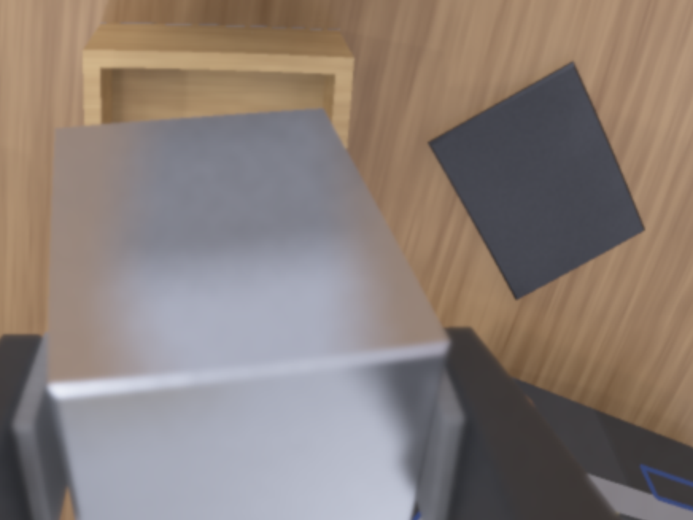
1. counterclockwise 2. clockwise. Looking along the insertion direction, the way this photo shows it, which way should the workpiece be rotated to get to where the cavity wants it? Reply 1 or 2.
2
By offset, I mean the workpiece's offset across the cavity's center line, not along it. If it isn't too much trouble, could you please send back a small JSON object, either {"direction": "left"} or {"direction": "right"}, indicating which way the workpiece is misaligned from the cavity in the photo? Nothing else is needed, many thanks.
{"direction": "left"}
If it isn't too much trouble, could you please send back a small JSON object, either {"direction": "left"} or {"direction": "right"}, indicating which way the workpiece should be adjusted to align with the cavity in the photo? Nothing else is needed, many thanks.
{"direction": "right"}
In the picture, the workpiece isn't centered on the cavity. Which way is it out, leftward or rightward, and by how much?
Leftward, 2.4 mm
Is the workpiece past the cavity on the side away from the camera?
No
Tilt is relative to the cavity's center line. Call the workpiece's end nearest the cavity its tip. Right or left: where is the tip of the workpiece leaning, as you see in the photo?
left
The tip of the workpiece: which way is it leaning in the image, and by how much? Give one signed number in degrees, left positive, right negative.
9°
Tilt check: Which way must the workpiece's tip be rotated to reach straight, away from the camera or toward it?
The tip must be rotated 8° away from the camera.
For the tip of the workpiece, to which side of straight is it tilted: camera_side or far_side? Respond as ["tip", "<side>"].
["tip", "camera_side"]
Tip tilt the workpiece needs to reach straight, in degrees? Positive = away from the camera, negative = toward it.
+8°
